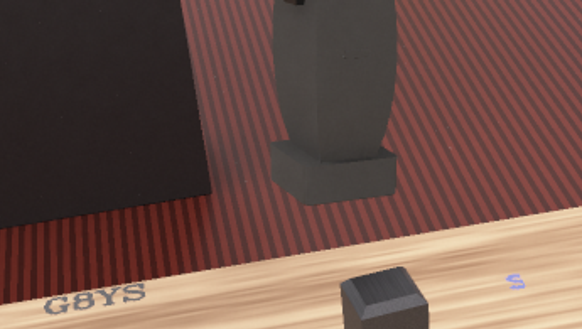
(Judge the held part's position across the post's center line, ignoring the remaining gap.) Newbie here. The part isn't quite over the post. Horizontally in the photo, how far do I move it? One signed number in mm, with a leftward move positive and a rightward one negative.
-10 mm

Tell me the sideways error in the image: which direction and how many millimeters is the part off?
Left, 10 mm

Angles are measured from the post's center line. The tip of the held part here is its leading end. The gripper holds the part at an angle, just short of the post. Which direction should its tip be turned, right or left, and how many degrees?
Right, 5 degrees

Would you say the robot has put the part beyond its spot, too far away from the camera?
Yes

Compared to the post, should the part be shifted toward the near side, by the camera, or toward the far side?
Toward the near side, 29 mm.

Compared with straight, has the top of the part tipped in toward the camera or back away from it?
It has tipped 13 degrees back away from the camera.

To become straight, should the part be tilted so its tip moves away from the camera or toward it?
It should be tilted so its tip moves away from the camera.
